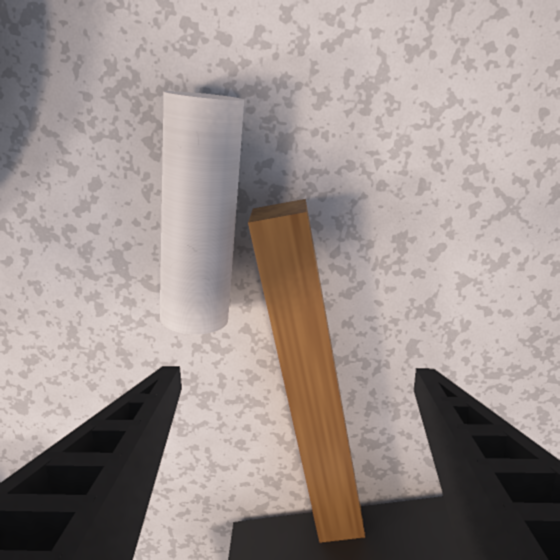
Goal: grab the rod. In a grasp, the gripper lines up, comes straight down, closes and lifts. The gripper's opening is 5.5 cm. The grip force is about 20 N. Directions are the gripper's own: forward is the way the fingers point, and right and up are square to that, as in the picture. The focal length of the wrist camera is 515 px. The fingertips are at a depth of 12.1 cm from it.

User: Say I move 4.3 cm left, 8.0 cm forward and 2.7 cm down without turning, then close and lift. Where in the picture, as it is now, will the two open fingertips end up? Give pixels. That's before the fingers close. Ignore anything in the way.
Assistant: [122, 325] and [258, 326]

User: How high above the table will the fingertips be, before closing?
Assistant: 2.2 cm

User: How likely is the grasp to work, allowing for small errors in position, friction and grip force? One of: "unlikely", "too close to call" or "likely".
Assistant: unlikely

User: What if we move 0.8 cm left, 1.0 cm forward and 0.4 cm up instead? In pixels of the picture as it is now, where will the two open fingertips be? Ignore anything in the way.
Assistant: [158, 342] and [377, 344]

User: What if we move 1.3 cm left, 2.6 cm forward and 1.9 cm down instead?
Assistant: [163, 384] and [347, 386]

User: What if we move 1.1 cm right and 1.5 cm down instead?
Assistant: [229, 431] and [453, 434]

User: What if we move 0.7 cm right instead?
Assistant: [208, 377] and [443, 379]

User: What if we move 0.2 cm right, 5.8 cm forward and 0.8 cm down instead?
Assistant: [223, 305] and [382, 306]

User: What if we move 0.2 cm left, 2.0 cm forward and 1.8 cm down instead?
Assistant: [194, 391] and [387, 394]

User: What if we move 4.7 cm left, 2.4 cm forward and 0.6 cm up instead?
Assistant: [29, 310] and [225, 311]
